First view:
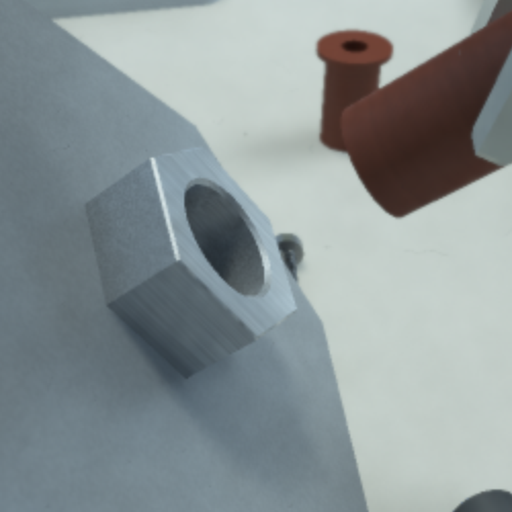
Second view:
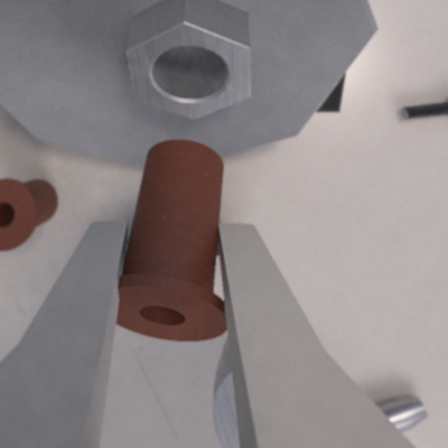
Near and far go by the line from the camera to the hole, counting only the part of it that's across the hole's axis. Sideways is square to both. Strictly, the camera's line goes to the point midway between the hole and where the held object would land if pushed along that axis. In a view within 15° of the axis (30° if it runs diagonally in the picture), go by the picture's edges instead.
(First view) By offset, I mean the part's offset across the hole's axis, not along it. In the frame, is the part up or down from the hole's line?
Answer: It's down from the line in the frame.
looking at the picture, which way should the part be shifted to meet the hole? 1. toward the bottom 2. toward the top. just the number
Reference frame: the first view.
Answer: 2
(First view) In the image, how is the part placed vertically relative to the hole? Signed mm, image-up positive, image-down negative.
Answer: -2 mm
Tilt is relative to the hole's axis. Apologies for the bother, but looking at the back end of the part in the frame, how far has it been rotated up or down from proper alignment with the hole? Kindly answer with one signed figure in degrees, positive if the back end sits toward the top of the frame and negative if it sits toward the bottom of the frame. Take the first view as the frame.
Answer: -3°
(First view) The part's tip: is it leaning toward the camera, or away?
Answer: away
